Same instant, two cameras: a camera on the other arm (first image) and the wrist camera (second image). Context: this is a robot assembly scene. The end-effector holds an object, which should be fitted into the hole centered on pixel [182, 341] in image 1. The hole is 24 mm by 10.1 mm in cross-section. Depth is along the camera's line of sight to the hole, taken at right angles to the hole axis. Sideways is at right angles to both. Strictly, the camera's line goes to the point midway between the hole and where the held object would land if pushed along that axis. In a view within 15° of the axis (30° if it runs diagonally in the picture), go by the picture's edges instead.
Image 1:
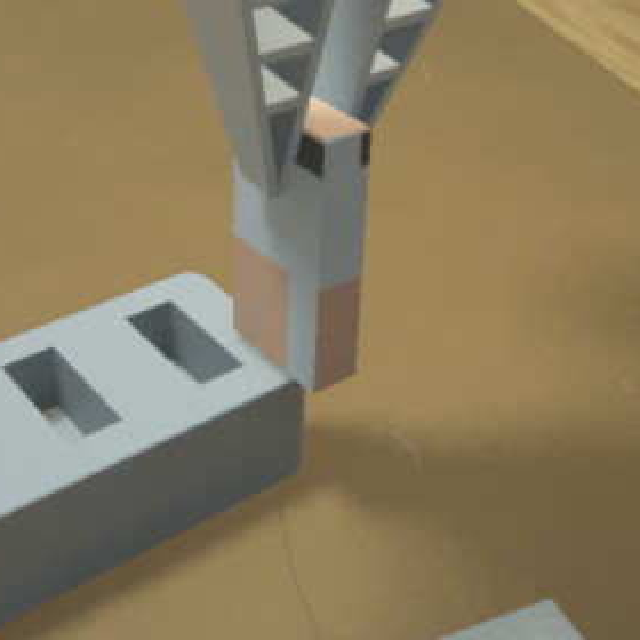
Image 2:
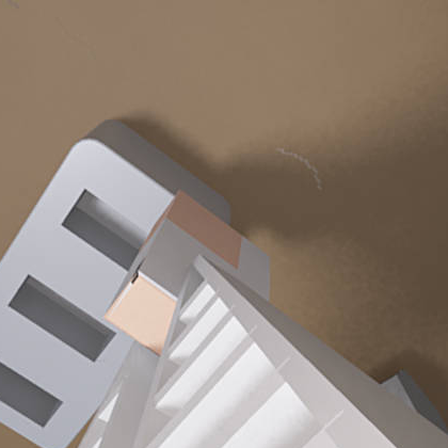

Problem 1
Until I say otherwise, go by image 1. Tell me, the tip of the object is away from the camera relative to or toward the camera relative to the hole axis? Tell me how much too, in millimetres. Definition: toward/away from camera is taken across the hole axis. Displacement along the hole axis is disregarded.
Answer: 5.2 mm toward
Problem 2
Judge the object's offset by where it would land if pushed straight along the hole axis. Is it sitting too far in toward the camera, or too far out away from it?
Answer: Too far in toward the camera
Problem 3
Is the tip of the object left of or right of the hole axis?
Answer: Right
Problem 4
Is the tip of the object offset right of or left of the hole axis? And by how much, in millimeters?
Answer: 19.5 mm right
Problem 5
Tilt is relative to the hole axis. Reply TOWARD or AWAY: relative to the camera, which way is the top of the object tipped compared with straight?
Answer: AWAY
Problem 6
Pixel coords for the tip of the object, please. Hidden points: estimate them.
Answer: x=292, y=353
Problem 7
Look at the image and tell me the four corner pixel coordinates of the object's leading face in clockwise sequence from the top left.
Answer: x=236, y=331, x=273, y=316, x=351, y=376, x=313, y=394
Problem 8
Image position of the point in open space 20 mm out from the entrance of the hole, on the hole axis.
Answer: x=182, y=247
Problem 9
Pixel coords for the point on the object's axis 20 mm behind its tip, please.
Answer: x=296, y=255
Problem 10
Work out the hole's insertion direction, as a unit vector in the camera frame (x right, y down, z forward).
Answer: [-0.04, 0.89, 0.46]
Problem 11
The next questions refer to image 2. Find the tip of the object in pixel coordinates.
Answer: x=212, y=239
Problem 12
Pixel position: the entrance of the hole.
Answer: x=119, y=239
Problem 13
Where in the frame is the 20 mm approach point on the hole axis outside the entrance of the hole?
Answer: x=98, y=275
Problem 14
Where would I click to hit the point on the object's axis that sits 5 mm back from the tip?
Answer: x=210, y=247
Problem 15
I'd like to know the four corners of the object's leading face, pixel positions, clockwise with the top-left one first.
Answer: x=180, y=192, x=266, y=256, x=242, y=285, x=158, y=223
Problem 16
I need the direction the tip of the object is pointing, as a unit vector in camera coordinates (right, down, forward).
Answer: [0.12, -0.42, 0.90]
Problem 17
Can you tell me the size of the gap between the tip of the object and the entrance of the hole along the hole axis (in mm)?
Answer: 1.5
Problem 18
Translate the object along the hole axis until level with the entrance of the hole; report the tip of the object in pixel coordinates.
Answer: x=212, y=237
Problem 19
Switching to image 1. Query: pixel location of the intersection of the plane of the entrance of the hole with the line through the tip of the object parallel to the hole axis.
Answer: x=292, y=360
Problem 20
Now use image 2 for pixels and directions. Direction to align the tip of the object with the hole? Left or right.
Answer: Left
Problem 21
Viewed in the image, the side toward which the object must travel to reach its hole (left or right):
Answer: Left
